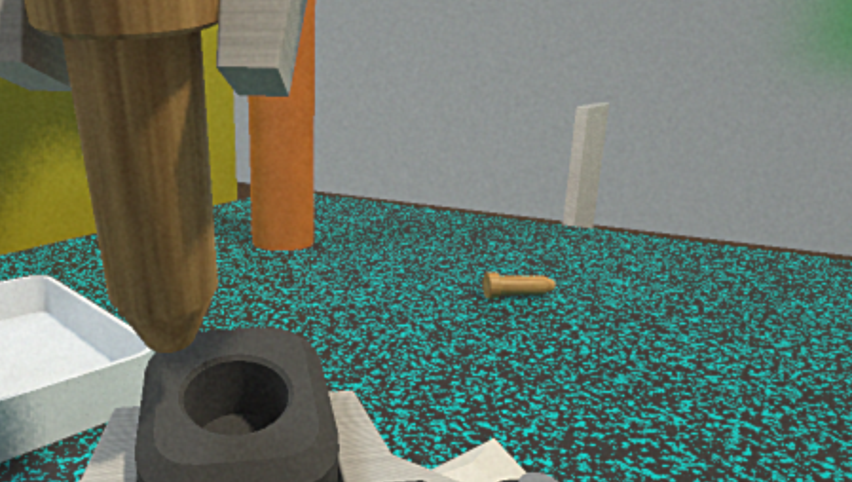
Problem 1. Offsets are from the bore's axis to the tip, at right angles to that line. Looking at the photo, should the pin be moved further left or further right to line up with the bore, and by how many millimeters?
Further right, 7.2 mm
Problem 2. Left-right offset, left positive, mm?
7.2 mm
